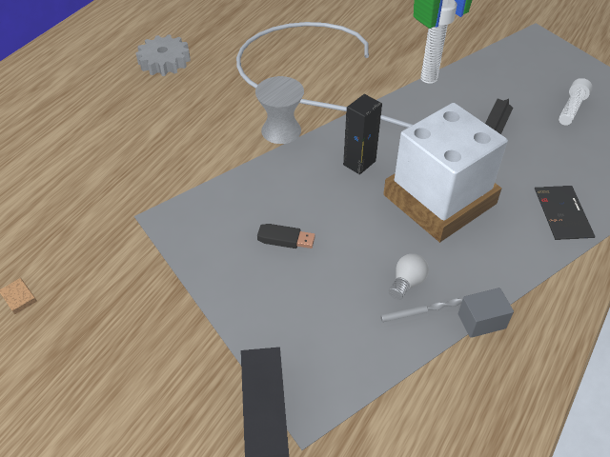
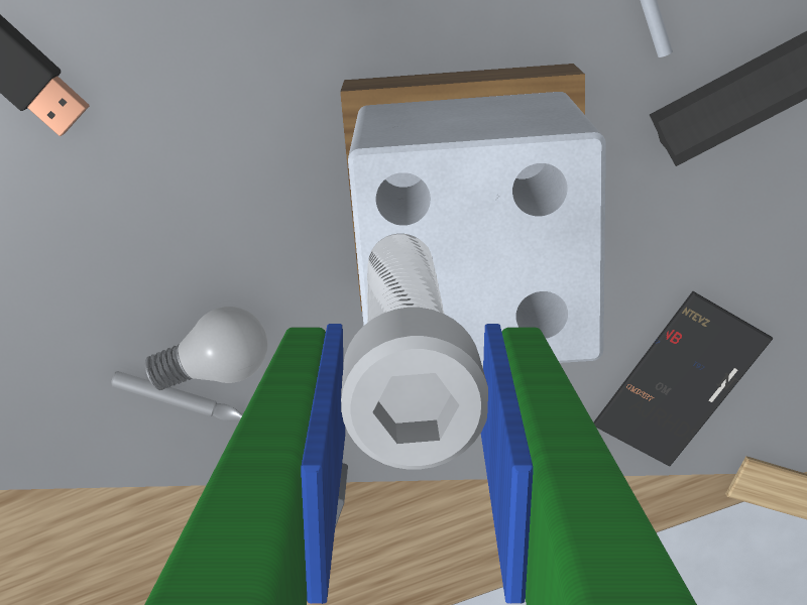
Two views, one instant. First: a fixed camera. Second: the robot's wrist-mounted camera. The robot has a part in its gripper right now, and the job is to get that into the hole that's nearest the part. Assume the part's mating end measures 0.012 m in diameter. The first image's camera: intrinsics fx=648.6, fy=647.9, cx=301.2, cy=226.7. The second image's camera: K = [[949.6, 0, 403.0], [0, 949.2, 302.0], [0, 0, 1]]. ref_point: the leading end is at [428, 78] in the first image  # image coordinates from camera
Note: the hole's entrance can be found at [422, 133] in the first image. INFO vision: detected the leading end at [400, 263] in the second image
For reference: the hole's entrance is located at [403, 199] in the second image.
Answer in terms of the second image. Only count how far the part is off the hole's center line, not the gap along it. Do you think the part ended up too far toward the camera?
Yes
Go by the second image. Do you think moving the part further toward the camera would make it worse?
Yes
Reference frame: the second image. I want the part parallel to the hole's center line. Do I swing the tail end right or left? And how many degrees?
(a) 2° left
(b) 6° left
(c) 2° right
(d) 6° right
a
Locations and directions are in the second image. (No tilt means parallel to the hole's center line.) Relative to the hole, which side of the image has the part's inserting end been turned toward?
Left
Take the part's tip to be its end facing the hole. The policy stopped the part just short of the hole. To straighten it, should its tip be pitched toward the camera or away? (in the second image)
Its tip should be pitched toward the camera.
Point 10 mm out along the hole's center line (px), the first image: [424, 123]
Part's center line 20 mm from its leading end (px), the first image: [433, 53]
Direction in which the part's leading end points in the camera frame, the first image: [0.00, 0.68, 0.73]
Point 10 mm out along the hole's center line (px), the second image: [403, 212]
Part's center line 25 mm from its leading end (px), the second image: [405, 313]
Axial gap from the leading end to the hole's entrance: 48.8 mm
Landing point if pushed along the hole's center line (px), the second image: [400, 189]
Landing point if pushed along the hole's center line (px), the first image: [419, 131]
